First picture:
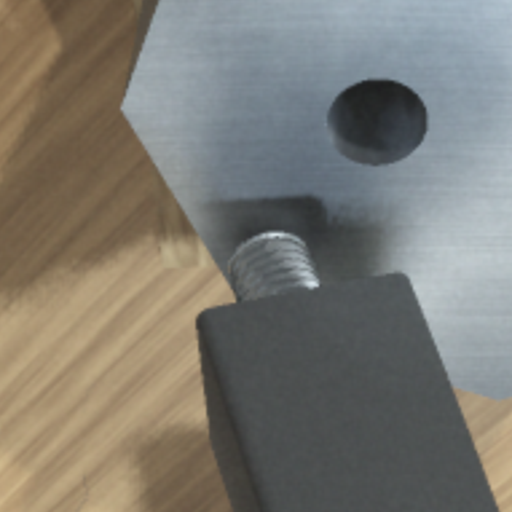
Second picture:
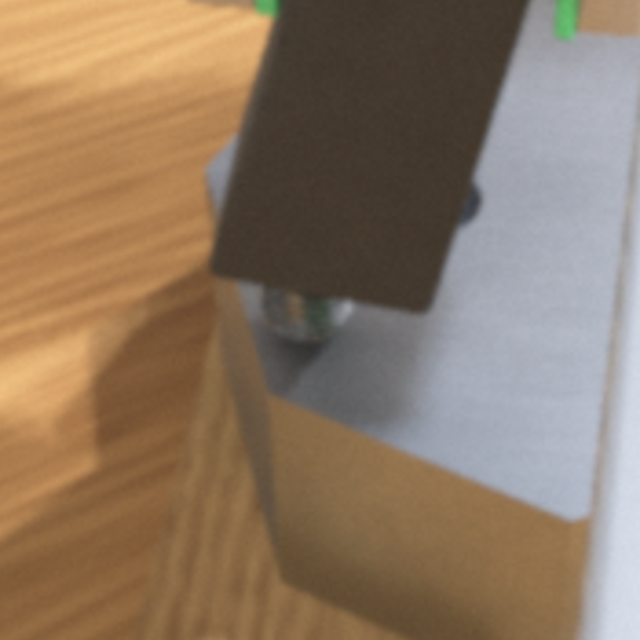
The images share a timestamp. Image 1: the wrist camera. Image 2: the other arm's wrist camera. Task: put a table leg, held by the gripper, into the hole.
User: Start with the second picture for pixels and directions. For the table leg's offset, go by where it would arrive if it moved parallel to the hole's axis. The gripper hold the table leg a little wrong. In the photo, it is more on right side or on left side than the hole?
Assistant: Left side

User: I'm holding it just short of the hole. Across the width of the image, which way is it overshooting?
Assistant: To the left.

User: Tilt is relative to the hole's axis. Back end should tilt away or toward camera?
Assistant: away

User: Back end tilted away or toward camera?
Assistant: toward

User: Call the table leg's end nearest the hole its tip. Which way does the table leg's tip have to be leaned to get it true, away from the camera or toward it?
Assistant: Toward

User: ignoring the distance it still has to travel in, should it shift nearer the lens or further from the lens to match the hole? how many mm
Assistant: further from the lens, 15.9 mm

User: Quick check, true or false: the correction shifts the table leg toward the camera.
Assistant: False

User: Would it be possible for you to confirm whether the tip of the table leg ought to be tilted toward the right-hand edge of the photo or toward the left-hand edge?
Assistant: It ought to be tilted toward the right-hand edge.
